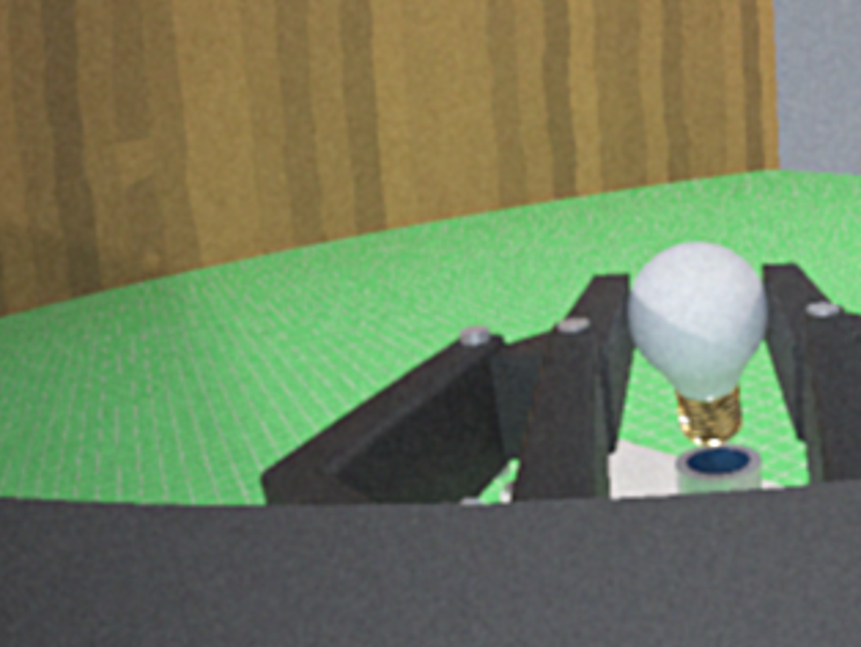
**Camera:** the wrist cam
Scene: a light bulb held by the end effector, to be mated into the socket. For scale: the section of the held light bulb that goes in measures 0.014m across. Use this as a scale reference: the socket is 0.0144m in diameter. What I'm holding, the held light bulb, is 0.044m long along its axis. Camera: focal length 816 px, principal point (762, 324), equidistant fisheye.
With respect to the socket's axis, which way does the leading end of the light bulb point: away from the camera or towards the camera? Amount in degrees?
22 degrees away
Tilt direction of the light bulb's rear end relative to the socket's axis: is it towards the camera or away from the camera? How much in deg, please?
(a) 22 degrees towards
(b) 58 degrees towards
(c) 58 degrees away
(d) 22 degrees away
a
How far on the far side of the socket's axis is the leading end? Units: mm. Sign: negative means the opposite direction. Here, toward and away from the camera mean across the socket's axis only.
1.0
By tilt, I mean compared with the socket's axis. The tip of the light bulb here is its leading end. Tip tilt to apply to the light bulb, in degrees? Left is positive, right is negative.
+3°
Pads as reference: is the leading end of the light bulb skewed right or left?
right
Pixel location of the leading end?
(712, 424)
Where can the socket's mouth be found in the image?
(718, 460)
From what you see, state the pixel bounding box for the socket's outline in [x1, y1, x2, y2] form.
[685, 447, 750, 475]
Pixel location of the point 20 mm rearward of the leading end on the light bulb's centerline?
(703, 354)
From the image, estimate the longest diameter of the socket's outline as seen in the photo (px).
65
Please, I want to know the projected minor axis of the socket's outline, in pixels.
28
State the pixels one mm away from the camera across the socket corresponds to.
2.0
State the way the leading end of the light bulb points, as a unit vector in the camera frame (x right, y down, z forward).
[0.05, 0.78, 0.62]
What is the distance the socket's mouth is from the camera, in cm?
18.1 cm
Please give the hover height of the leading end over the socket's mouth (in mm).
8.4
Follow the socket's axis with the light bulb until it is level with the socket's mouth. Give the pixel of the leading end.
(714, 459)
